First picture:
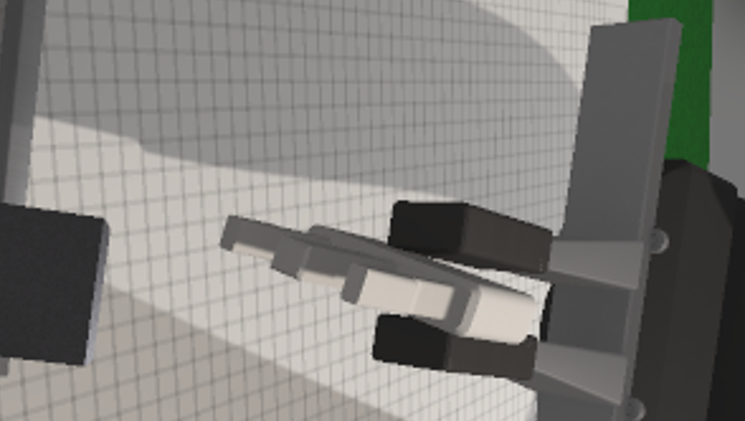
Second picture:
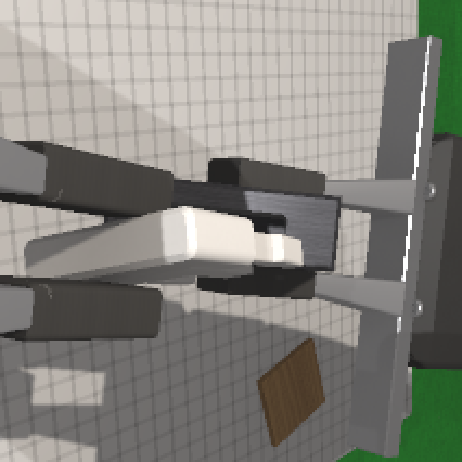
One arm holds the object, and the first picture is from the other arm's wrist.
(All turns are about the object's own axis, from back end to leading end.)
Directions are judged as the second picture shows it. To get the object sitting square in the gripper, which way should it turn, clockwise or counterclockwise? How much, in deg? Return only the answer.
Clockwise, 13°
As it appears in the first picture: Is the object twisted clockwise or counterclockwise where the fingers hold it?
Clockwise
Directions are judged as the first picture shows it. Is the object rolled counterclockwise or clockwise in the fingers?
Clockwise
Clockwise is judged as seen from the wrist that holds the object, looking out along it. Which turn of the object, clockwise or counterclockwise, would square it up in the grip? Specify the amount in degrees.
Clockwise, 13°
